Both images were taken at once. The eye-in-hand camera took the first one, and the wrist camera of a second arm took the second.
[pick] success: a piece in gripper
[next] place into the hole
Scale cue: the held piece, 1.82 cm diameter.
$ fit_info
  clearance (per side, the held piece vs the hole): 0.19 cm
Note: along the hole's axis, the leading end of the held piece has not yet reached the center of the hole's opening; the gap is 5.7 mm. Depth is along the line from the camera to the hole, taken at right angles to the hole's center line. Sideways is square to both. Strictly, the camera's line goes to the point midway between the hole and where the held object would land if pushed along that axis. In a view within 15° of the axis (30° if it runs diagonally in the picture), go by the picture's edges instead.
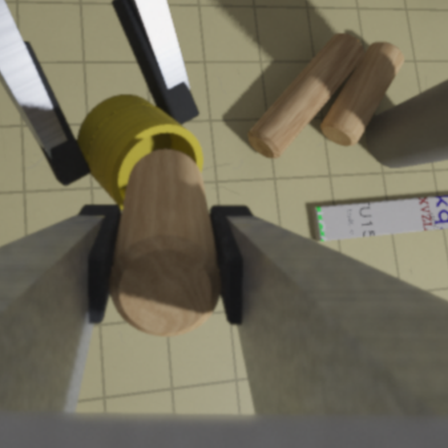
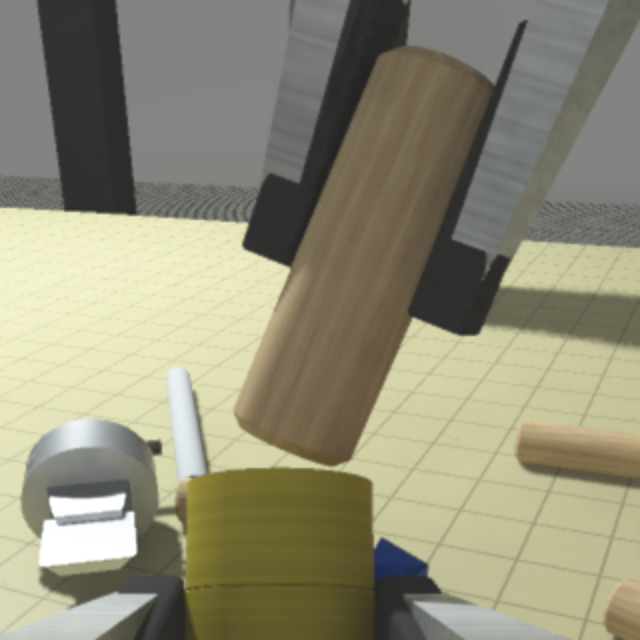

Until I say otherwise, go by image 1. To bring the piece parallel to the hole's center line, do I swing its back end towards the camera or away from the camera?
away
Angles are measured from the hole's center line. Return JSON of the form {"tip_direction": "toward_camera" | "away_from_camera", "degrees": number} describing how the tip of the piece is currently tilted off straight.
{"tip_direction": "away_from_camera", "degrees": 26.9}
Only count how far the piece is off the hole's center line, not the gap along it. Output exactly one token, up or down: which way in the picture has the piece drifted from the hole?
down
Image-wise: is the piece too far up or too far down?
Too far down
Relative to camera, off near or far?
Near
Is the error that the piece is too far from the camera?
No
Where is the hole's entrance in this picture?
(158, 172)
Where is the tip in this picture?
(165, 183)
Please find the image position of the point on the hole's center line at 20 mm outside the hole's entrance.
(199, 210)
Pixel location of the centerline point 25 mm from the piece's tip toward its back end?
(165, 222)
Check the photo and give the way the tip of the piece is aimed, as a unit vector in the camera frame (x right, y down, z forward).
[0.02, -0.24, 0.97]
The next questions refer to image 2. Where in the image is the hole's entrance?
(279, 485)
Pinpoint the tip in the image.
(287, 445)
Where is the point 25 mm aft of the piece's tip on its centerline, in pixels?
(357, 279)
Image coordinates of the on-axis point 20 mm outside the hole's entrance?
(279, 349)
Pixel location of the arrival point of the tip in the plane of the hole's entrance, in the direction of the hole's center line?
(287, 484)
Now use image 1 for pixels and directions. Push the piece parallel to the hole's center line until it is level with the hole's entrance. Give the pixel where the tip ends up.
(154, 173)
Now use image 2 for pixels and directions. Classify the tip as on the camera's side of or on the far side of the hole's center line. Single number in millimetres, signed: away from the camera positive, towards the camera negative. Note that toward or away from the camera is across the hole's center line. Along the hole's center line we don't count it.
-0.4
